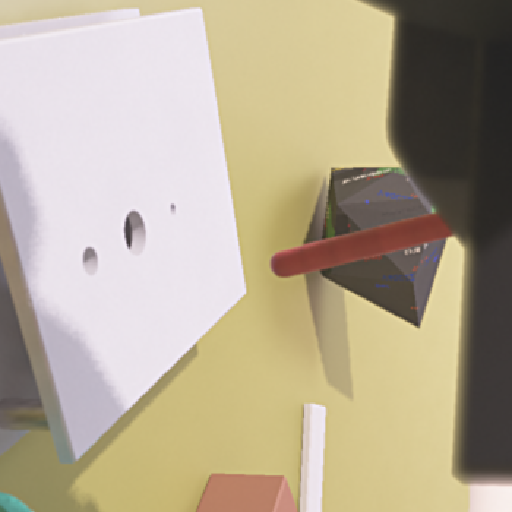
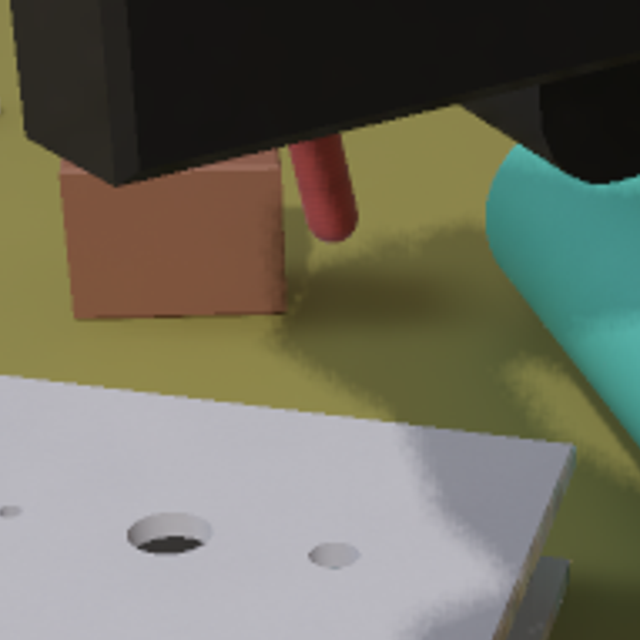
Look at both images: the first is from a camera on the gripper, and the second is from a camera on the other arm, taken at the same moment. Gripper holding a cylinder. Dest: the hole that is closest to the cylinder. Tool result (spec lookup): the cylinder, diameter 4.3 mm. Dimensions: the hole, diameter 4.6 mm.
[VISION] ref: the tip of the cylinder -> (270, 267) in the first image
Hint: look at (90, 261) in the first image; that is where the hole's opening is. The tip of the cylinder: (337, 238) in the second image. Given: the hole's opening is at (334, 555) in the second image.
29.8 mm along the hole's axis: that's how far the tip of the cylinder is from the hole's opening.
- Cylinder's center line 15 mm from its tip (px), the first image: (362, 244)
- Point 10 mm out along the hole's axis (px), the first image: (150, 262)
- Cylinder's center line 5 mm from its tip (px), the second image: (324, 184)
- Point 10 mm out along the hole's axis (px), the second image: (332, 455)
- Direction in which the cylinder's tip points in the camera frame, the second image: [0.16, 0.68, 0.72]
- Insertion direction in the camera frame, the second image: [-0.02, 0.81, 0.58]
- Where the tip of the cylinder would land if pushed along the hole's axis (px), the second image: (343, 554)
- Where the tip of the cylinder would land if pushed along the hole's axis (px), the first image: (88, 264)

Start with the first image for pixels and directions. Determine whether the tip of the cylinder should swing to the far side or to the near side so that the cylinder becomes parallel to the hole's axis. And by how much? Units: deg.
3° to the far side

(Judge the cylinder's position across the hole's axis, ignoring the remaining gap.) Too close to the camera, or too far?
Too close.

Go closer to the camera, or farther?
Farther.

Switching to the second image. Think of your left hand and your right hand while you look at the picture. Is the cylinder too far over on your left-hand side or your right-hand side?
It's too far over on the right-hand side.

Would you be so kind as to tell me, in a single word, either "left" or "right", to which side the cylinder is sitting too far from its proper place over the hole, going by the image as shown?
right
